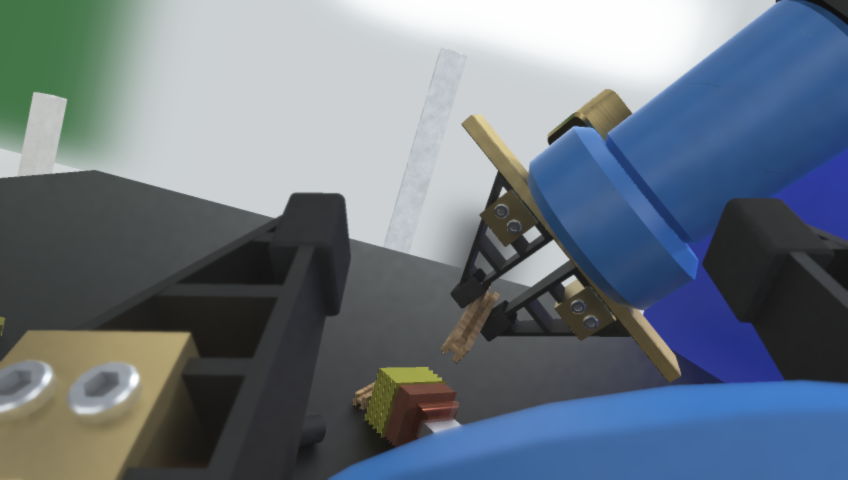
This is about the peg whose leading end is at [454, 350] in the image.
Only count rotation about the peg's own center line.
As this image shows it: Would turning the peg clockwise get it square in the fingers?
yes
